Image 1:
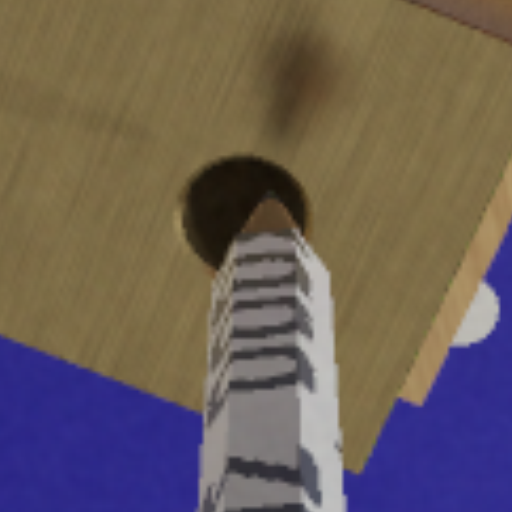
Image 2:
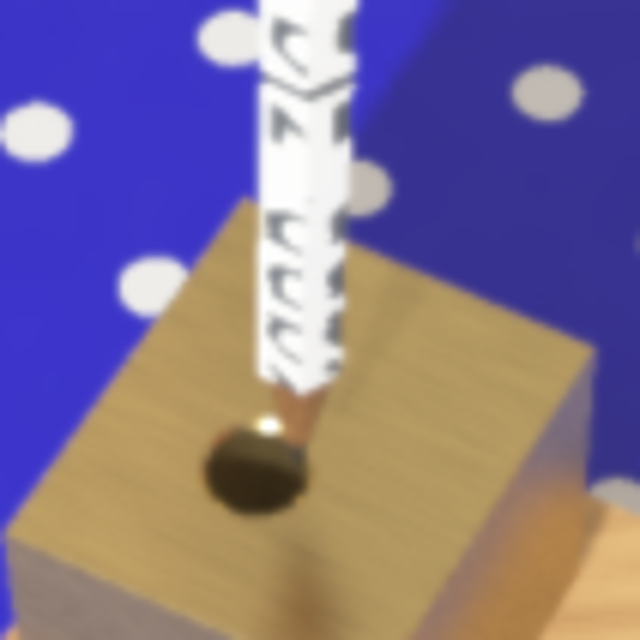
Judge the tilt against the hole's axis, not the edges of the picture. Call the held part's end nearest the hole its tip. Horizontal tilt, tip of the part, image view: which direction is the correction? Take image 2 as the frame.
Right

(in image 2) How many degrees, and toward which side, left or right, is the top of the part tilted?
2 degrees, right

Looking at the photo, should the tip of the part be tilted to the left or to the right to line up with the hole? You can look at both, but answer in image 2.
To the right.

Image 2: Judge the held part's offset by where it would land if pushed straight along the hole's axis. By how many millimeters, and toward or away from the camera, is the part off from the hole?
4.0 mm toward the camera.

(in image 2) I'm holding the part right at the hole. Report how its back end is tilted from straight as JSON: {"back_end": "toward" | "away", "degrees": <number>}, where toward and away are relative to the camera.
{"back_end": "toward", "degrees": 4}

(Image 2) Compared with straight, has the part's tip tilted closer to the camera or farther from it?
Farther from the camera.

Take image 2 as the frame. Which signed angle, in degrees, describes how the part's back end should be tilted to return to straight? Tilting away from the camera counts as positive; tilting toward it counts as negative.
+4°

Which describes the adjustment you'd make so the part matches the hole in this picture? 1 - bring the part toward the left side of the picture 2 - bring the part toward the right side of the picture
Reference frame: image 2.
1
